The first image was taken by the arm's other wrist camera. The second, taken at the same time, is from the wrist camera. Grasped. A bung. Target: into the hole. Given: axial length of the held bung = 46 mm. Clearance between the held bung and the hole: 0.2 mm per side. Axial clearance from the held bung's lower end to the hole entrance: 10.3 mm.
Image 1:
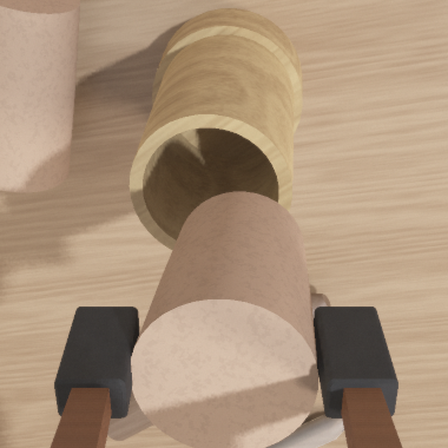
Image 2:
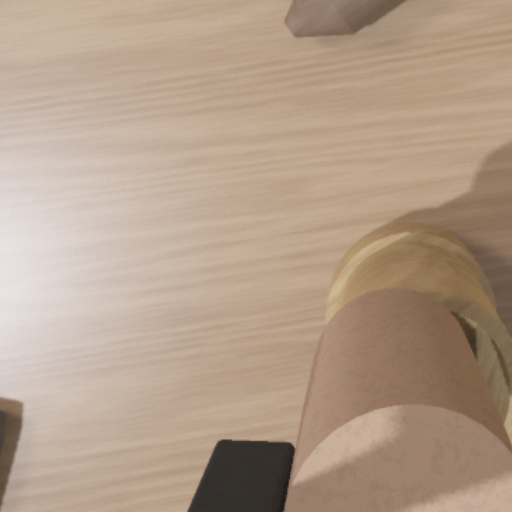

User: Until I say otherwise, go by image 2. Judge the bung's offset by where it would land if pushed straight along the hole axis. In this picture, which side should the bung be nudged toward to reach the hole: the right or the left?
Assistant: It should be nudged toward the right.
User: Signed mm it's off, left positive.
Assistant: 5.3 mm
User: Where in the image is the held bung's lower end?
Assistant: (392, 366)
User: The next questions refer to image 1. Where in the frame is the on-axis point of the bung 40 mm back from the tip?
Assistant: (226, 360)
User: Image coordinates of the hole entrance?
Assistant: (210, 192)
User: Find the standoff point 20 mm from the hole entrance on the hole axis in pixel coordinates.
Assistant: (201, 243)
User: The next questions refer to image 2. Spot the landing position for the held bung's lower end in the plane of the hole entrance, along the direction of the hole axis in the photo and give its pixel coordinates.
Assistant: (389, 347)
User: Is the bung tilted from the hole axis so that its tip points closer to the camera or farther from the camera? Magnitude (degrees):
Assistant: closer, 5.8 degrees
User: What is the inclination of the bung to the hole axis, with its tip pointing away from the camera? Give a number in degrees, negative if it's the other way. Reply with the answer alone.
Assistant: -5.8
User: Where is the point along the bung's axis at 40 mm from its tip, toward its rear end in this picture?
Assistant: (406, 502)
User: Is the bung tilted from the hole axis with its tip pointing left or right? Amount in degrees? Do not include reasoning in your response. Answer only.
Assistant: right, 1.2 degrees
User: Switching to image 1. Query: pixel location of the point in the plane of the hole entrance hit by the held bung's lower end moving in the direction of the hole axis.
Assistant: (244, 225)
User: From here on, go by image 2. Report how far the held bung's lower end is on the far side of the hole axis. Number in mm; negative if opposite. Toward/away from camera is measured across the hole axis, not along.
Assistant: -9.0
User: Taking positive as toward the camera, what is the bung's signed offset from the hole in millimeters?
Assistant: +9.0 mm
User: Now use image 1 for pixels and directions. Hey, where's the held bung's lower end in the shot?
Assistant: (241, 250)
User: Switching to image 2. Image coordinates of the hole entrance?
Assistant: (429, 392)
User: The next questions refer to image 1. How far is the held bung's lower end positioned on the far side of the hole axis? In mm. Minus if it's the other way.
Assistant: +6.6
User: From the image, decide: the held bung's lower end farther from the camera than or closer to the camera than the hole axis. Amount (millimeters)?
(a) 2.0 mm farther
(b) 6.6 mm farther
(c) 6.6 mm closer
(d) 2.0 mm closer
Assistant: b
